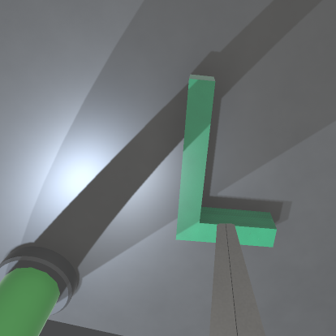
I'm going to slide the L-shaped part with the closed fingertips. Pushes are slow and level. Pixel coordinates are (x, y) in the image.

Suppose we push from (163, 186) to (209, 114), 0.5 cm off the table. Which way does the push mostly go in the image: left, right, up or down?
up

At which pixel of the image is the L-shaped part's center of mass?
(208, 184)

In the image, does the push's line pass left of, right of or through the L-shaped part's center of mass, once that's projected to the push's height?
Left of it

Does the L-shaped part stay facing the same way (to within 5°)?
No.
